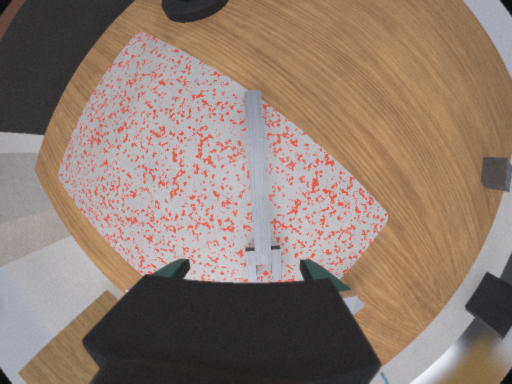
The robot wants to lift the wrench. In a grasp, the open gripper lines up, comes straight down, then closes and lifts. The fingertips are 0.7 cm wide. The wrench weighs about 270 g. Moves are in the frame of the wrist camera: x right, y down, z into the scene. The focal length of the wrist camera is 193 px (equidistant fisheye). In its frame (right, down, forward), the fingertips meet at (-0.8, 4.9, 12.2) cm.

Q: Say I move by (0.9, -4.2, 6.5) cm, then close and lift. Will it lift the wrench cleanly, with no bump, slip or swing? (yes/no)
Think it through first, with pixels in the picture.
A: Open fingertips: (219, 200) and (295, 199)
Their height above the table: 0.3 cm
Way in: clear.
The fingers overlap it by 0.6 cm from their tips.
Width at the pads: 1.5 cm
Once gripped, the pads press on it head-on.
Weight: about 270 g
Center of mass: (259, 199), 0.0 cm horizontally from the middle of where it's gripped
The pads can hold that.
Answer: yes
